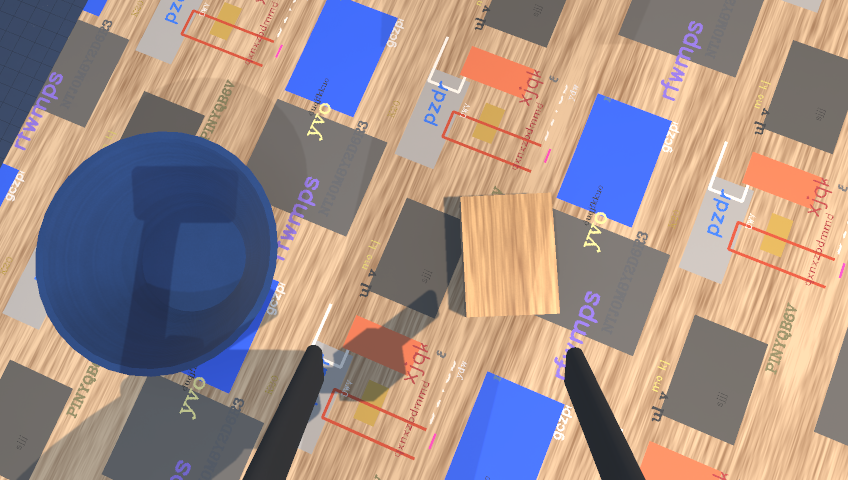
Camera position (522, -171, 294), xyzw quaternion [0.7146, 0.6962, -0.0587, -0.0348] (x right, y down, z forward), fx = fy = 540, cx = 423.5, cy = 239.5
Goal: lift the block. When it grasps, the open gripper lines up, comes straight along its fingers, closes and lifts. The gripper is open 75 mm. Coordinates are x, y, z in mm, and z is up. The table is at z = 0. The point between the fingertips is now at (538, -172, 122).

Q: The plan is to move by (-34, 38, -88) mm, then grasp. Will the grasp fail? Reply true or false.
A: true

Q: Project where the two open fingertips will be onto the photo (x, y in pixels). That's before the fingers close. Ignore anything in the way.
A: (441, 271) and (599, 272)
